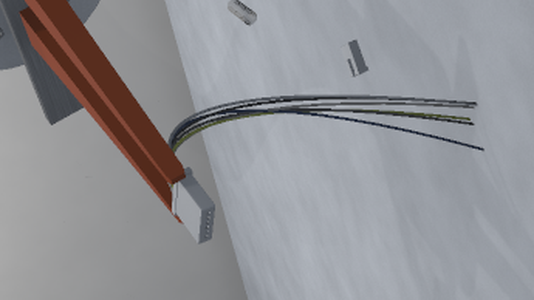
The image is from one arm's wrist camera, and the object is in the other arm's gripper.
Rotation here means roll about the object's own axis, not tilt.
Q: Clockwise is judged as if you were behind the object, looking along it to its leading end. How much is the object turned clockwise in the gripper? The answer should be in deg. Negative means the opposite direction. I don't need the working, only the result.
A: -13
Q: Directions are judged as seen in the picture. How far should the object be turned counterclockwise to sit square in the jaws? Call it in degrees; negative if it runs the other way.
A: 13
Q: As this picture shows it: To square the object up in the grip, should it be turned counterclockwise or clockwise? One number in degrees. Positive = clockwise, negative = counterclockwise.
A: -13
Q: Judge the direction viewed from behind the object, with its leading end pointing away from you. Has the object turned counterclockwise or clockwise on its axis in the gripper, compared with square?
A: counterclockwise
